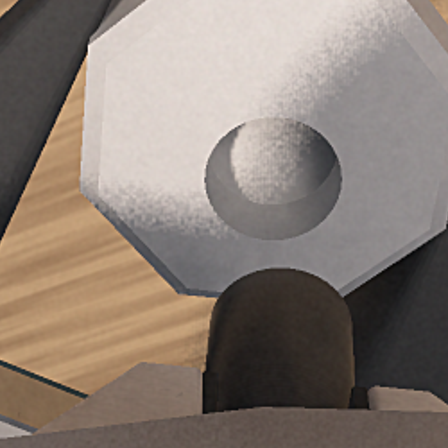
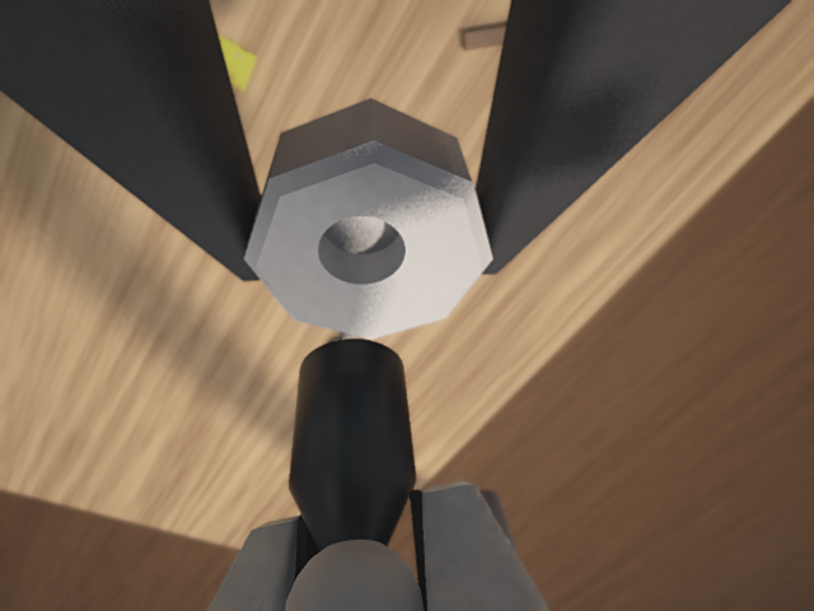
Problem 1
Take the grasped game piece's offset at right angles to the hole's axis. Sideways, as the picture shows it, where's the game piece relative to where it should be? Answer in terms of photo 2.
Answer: Too far left
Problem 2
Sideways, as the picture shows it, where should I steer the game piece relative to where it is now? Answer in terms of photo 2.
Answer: Further right
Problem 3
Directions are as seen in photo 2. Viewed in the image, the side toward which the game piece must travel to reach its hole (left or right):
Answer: Right
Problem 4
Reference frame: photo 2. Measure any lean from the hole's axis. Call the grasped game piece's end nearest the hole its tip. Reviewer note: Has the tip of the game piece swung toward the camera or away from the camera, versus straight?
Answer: The tip has swung 2° away from the camera.
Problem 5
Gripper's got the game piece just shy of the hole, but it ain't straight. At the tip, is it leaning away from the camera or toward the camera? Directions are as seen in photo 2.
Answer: Away
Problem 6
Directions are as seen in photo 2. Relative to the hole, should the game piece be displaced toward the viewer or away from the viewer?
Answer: Away from the viewer
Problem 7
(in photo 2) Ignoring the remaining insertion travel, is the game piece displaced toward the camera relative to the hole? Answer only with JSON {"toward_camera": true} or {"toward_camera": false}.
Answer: {"toward_camera": true}
